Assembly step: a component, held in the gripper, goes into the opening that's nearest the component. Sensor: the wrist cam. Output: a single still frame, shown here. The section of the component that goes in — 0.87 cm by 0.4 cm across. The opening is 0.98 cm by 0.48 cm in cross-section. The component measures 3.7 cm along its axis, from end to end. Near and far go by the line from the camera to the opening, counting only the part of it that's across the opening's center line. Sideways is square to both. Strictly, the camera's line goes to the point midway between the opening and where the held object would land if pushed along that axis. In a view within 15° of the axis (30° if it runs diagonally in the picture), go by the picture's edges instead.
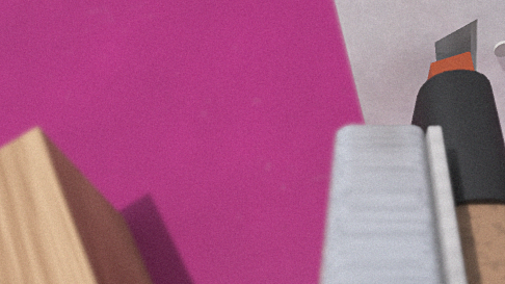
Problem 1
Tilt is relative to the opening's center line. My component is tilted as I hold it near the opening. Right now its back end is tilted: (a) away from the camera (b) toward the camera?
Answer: b
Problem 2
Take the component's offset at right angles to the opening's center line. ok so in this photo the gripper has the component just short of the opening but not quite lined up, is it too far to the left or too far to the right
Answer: too far to the left
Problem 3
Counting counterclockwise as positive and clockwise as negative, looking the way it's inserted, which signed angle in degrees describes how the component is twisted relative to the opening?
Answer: -15°
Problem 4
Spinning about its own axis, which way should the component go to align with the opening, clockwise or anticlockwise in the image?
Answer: It should go anticlockwise.
